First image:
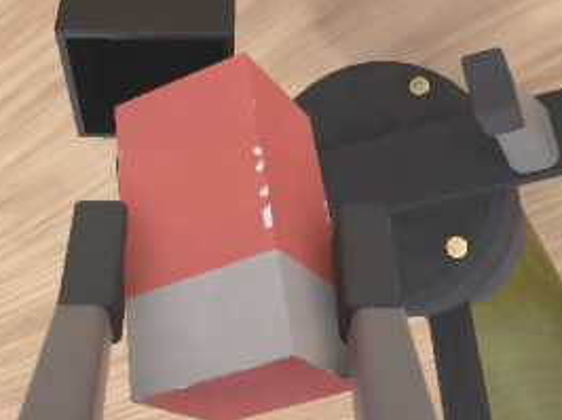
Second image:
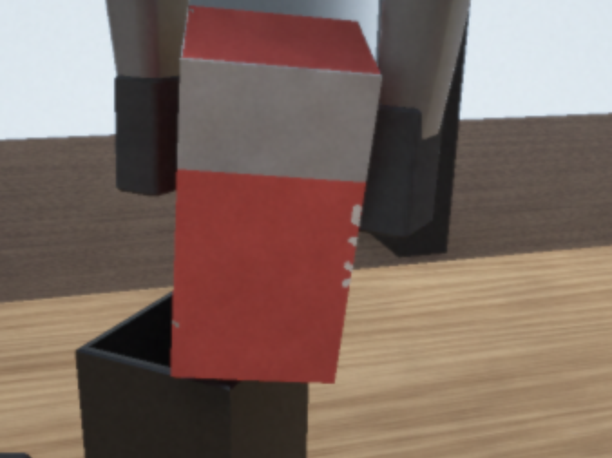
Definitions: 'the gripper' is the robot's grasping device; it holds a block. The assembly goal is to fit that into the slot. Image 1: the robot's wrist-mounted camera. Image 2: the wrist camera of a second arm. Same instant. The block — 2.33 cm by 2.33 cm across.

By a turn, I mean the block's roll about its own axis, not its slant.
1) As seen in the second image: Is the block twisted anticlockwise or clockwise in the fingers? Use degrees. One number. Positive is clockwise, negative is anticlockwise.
-29.3

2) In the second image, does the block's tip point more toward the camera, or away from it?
away

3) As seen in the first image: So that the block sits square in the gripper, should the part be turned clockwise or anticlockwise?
clockwise
